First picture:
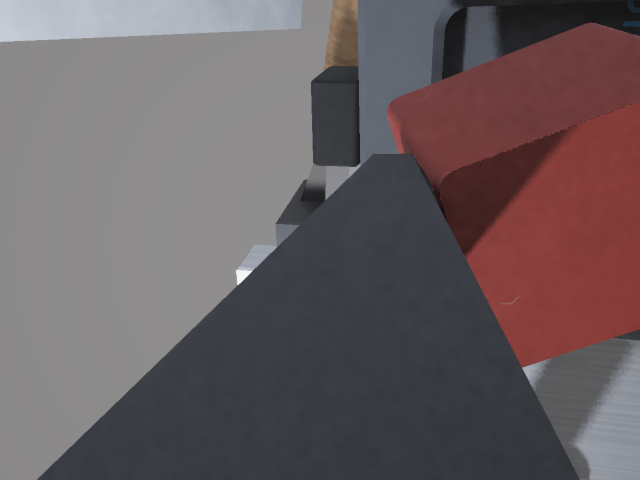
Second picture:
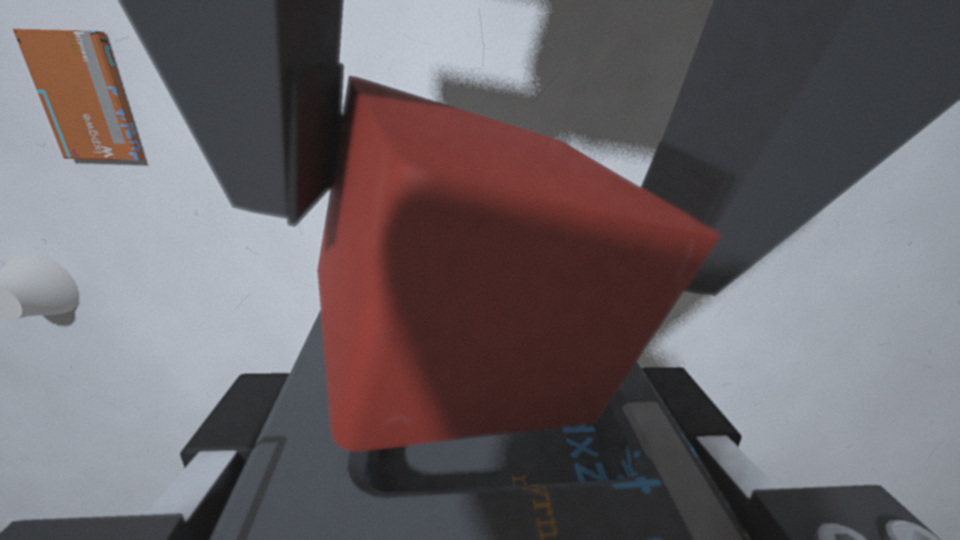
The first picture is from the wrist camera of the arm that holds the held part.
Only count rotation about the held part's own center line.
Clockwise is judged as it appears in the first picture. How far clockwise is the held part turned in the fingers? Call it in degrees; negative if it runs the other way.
-19
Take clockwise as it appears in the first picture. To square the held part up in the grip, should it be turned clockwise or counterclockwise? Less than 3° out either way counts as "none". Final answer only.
clockwise
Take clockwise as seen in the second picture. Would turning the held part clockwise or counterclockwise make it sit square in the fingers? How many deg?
clockwise, 19°
